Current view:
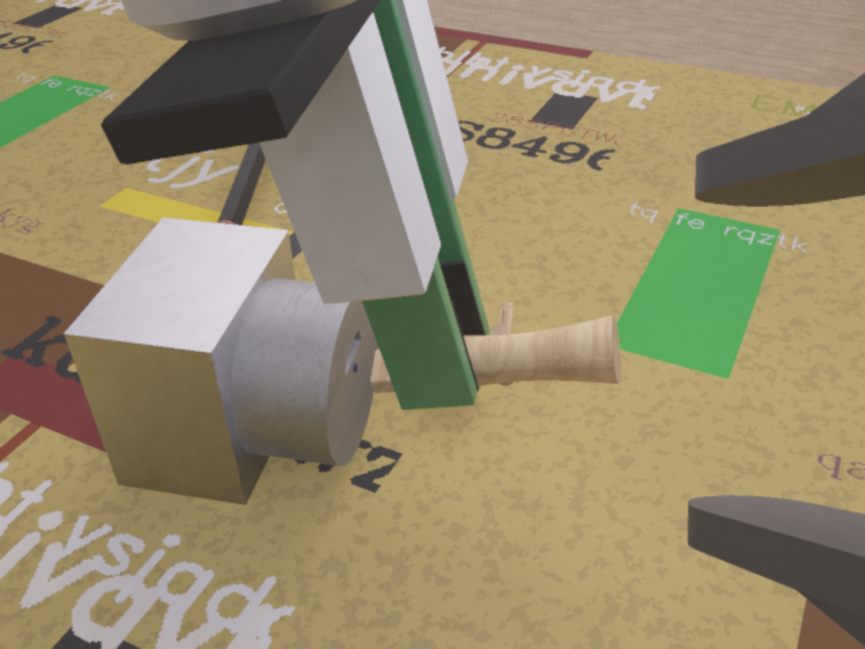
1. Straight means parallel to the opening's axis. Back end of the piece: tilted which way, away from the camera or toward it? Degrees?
Toward the camera, 8°
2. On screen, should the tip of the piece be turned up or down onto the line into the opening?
up
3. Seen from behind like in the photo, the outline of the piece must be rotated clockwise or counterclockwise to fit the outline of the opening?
clockwise
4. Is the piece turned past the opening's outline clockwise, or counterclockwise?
counterclockwise
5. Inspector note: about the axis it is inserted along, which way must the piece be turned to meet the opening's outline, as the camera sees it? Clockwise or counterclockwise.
clockwise
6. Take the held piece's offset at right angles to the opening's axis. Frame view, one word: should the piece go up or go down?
up
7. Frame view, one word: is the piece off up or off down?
down
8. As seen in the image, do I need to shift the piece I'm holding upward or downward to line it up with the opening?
upward
